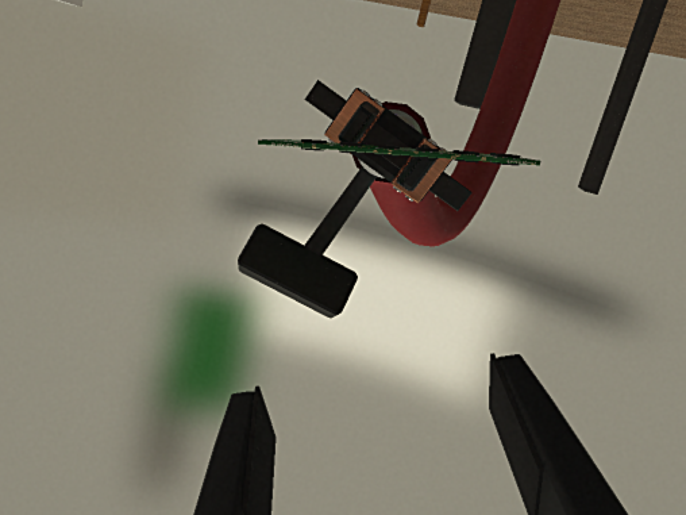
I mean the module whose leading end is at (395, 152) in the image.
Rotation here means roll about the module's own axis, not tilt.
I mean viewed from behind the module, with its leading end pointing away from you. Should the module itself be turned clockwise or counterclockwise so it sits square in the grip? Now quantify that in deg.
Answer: 32° counterclockwise
